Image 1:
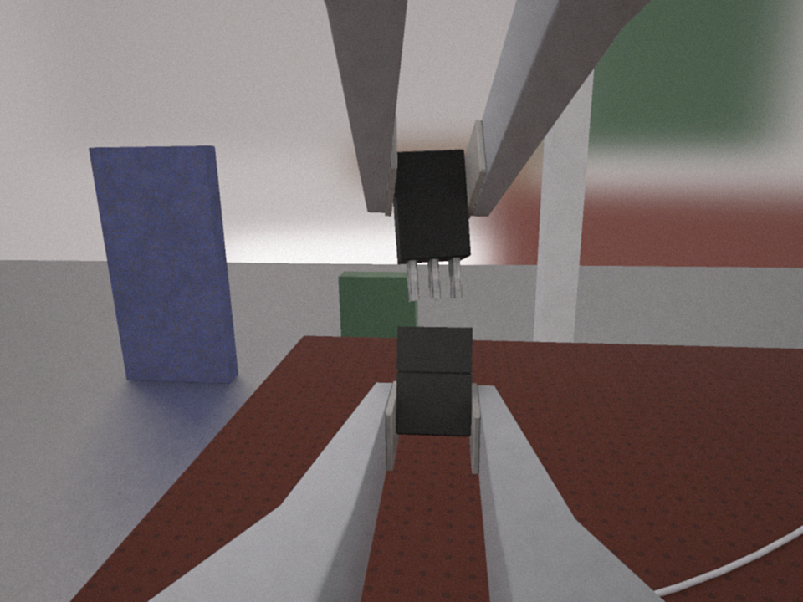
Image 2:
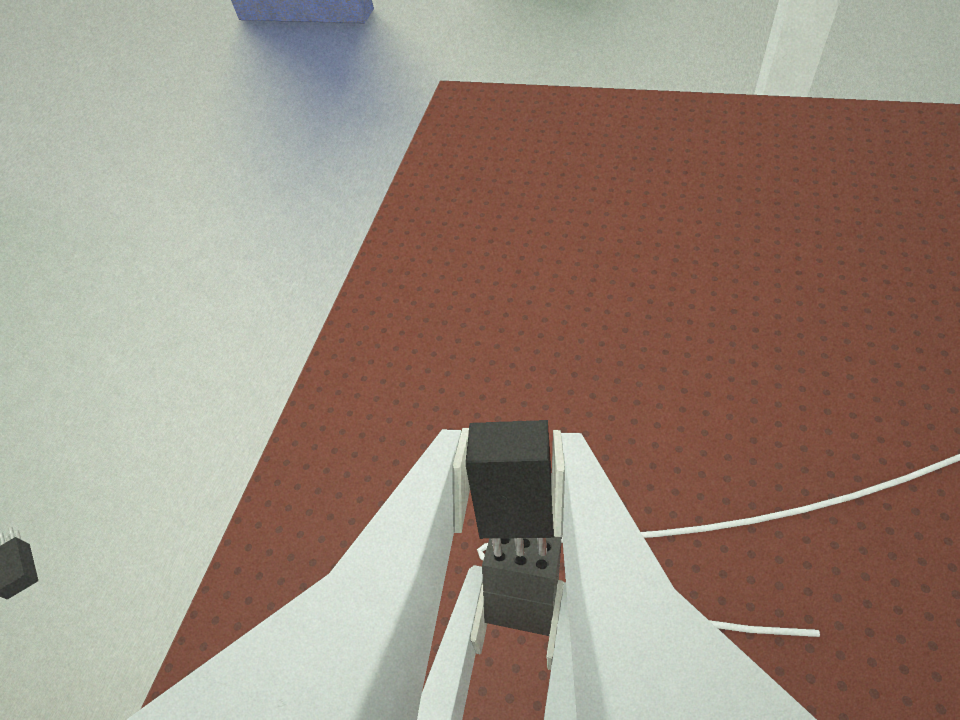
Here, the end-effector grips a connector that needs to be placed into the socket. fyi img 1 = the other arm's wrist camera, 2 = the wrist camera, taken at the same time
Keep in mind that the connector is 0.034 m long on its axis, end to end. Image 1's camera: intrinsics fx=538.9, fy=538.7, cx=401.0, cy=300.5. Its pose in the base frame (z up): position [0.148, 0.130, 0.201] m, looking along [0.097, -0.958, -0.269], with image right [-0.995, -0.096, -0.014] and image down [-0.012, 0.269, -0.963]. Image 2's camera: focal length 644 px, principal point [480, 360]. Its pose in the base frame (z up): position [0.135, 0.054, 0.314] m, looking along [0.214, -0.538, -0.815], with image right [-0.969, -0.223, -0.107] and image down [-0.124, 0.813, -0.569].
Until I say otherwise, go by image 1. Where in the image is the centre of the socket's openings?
[435, 327]

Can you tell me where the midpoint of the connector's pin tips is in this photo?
[435, 299]

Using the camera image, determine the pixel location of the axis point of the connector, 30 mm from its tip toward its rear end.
[427, 173]

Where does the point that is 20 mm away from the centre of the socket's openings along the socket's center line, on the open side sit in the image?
[436, 245]

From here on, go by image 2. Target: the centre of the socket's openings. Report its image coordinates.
[522, 550]

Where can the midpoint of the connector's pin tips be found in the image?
[520, 543]

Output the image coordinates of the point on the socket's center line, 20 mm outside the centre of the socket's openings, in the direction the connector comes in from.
[523, 494]

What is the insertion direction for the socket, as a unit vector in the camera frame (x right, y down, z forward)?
[0.03, 0.80, 0.60]

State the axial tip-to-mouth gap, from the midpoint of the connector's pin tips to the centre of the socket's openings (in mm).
7 mm

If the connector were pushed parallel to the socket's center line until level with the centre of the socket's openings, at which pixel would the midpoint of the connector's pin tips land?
[520, 560]

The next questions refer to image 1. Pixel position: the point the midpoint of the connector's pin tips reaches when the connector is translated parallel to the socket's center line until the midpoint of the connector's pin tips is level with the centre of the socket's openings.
[434, 327]

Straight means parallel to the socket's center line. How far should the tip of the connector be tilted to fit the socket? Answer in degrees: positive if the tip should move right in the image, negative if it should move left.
-5°

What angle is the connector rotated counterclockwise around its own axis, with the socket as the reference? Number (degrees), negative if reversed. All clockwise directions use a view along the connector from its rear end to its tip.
10

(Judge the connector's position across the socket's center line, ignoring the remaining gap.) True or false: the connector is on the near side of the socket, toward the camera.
True

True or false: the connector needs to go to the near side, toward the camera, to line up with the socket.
False

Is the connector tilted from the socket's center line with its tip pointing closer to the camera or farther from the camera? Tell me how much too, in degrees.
Farther, 2°

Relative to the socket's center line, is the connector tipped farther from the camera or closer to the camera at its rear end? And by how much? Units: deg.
Closer, 2°

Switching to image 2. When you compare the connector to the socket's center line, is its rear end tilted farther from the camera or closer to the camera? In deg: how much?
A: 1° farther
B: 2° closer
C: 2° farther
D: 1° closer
B

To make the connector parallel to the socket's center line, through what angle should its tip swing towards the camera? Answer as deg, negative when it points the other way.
2
